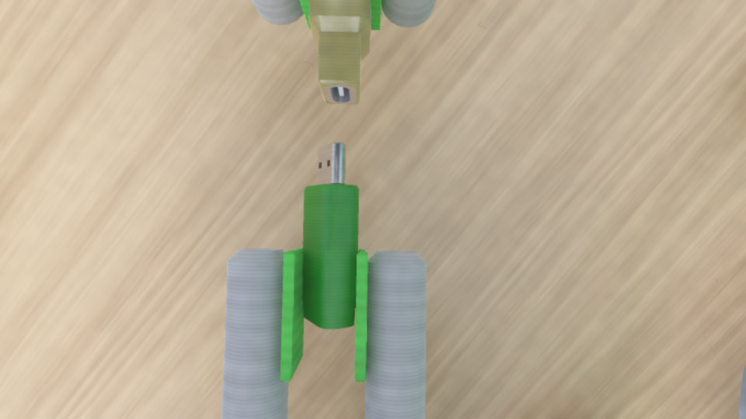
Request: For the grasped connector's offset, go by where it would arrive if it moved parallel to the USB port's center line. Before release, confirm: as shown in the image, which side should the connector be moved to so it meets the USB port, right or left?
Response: Right
